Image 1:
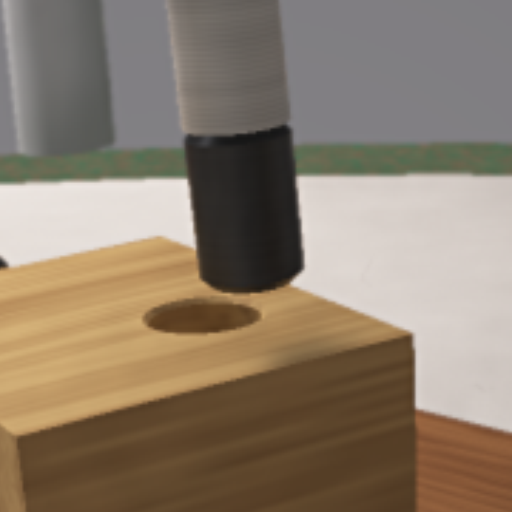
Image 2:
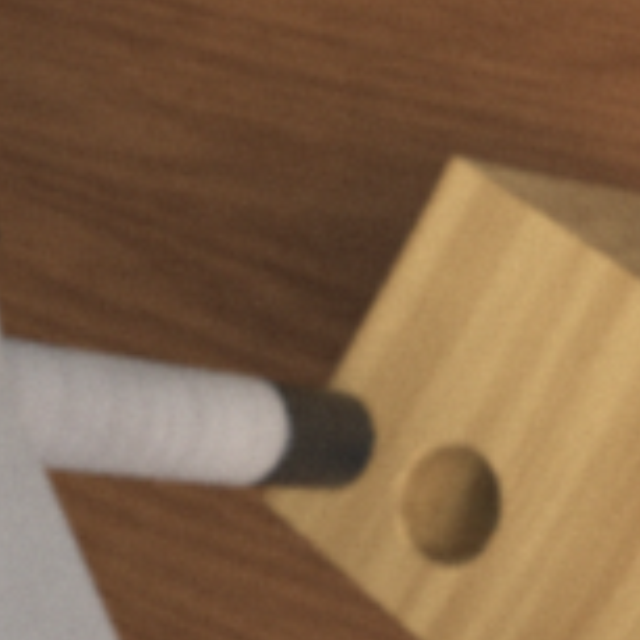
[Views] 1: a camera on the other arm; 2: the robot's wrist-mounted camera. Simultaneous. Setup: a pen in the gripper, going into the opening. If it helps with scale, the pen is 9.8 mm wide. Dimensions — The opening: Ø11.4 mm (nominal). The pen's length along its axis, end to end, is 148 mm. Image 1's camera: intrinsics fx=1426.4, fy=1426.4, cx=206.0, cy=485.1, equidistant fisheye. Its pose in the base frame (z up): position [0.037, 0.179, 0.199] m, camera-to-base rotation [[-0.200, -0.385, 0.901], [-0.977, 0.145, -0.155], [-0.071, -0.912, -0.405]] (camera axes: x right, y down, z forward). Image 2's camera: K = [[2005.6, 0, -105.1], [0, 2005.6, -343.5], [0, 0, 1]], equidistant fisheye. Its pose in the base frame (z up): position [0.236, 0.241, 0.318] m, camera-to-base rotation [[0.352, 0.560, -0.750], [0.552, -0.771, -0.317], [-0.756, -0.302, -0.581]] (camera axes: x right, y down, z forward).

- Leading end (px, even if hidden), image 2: [339, 441]
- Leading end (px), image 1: [253, 280]
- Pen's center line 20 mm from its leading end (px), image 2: [204, 426]
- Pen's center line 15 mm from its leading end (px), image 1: [236, 120]
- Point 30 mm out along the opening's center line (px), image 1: [181, 12]

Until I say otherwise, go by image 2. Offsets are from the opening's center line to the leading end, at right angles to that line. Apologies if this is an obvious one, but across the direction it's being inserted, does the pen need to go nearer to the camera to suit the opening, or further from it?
nearer

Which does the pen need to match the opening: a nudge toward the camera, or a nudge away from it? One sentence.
It needs a nudge toward the camera.
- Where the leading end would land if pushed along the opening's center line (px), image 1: [256, 340]

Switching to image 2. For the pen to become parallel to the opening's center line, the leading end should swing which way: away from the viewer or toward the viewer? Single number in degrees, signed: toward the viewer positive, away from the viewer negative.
1.4

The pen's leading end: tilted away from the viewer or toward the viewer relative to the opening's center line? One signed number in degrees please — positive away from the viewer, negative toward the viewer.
1.4
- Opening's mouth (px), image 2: [446, 504]
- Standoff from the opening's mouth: 0.0058 m

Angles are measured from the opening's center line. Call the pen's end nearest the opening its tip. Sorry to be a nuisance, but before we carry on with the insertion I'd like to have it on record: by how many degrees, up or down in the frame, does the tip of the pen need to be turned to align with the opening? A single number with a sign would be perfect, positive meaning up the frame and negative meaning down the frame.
+2.3°

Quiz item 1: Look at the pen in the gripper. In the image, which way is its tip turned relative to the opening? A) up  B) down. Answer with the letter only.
B
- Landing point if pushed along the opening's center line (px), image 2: [375, 442]
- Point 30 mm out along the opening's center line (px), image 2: [241, 506]
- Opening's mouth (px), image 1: [204, 314]
